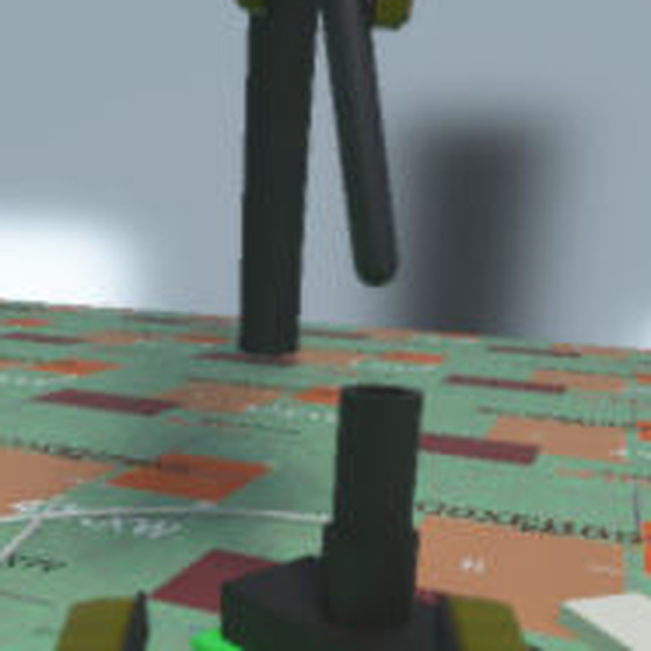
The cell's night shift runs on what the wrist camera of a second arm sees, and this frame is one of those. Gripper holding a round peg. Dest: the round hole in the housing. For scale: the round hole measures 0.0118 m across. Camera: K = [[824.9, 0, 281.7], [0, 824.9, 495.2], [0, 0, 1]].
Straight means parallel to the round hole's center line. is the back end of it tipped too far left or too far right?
left

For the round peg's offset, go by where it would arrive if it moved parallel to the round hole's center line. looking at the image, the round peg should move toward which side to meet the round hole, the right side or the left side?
the right side
